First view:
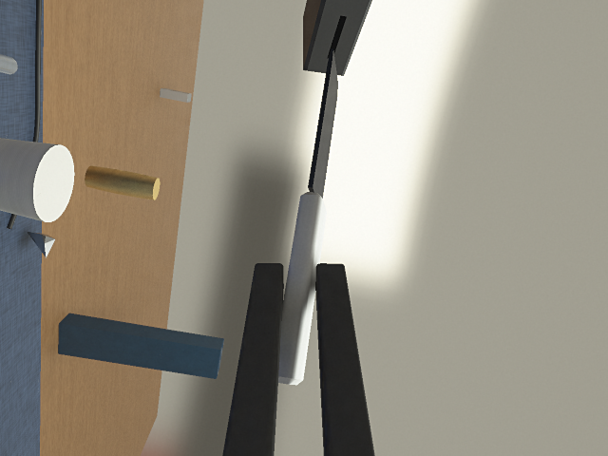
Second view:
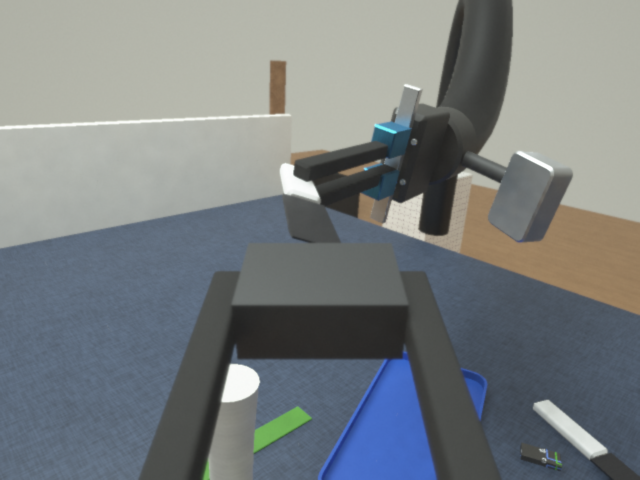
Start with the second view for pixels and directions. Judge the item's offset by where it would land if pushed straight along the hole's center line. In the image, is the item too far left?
No

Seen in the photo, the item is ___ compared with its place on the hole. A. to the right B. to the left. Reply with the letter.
A

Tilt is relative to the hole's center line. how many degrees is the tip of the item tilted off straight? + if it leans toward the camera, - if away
+7.3°

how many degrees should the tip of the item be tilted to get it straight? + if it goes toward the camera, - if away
-7.3°

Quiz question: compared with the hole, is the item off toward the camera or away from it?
Away from it

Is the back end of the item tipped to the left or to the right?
left

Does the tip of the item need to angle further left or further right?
Further left

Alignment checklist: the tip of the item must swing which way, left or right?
left
